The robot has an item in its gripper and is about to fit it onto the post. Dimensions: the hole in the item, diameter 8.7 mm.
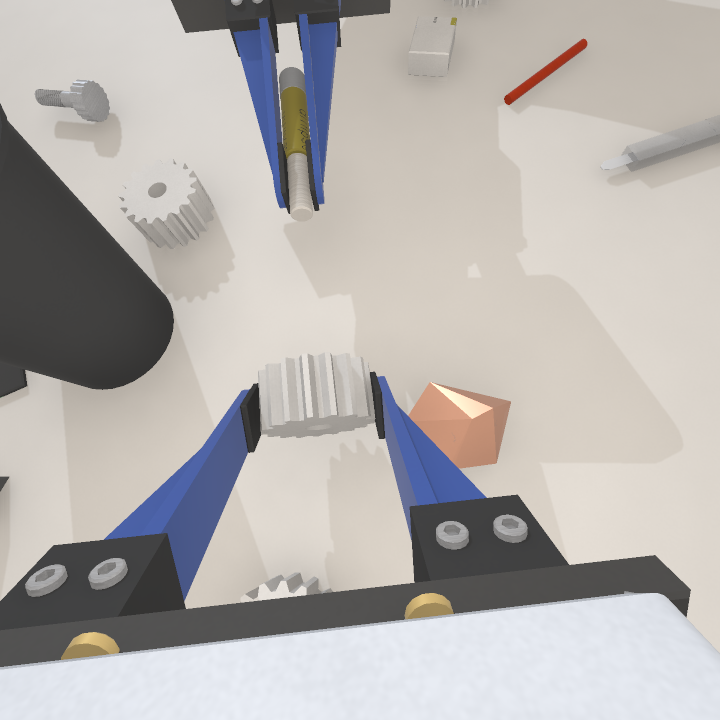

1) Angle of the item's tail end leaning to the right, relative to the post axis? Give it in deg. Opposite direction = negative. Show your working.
Leading end at [314, 371]
10 mm back along its center line: [316, 400]
If it were straight, that would be at [316, 400]
The difference has a component of 0.7 px to the right
At about 3.11 px/mm, that's 0.7 / 3.11 = 0.2 mm
Its tail end leans asin(0.2 / 10) = 1° that way, so its leading end points to the left
Final answer: +1
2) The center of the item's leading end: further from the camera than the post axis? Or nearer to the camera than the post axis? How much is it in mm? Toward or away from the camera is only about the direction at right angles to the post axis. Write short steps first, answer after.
Leading end at [314, 371], post at [301, 215]
Gap along the axis ≈ 57.8 mm
Pushed straight on, it lands at [303, 224]
Its miss has a component of 9.4 px further from the camera
Scale that way ≈ 1.74 px/mm
Offset = 9.4 / 1.74 = 5.4 mm
Final answer: Further, 5.4 mm
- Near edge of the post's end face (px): [301, 208]
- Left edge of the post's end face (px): [291, 215]
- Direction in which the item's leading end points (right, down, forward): [-0.13, -0.94, 0.31]
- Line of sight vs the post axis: 52 deg
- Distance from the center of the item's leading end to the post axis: 5.4 mm
